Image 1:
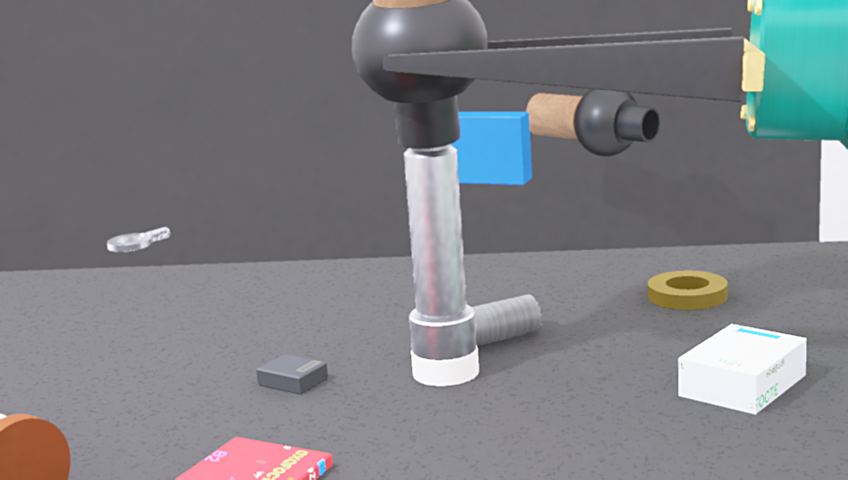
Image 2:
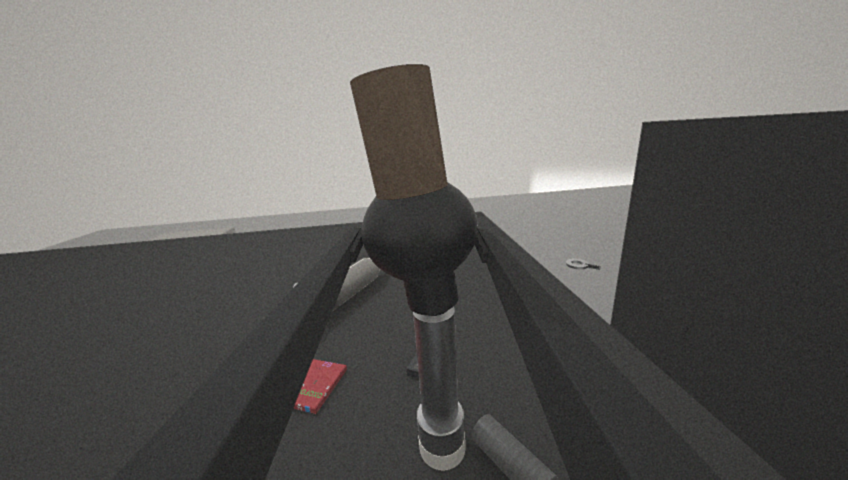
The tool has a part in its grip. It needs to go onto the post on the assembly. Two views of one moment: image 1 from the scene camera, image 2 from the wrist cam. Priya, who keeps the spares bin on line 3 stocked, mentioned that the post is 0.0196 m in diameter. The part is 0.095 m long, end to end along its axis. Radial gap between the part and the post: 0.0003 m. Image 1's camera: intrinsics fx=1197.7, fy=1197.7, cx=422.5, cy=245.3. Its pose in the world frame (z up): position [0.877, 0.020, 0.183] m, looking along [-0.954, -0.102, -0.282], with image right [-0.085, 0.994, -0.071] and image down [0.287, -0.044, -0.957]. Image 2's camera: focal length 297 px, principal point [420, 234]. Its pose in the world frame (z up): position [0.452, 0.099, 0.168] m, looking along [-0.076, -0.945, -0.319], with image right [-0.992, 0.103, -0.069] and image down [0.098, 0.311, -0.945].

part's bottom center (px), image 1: [429, 139]
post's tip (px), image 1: [430, 146]
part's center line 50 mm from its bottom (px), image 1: [415, 5]
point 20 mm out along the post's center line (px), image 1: [426, 93]
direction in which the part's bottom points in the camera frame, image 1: [0.10, 0.92, 0.38]
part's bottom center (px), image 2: [433, 300]
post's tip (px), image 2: [433, 306]
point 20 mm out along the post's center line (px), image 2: [431, 267]
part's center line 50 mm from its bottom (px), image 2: [413, 196]
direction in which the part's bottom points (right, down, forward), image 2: [0.18, 0.93, 0.31]
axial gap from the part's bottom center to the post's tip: 2.9 mm
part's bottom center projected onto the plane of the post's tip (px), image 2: [433, 306]
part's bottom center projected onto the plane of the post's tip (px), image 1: [429, 146]
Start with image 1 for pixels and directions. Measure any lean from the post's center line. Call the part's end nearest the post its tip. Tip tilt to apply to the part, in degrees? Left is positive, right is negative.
+2°
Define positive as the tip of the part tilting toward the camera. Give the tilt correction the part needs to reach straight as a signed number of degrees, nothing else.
6
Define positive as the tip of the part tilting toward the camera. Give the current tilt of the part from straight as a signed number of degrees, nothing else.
-6
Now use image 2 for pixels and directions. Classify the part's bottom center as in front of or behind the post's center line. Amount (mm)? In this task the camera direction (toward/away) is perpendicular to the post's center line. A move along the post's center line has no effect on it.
behind, 0.1 mm
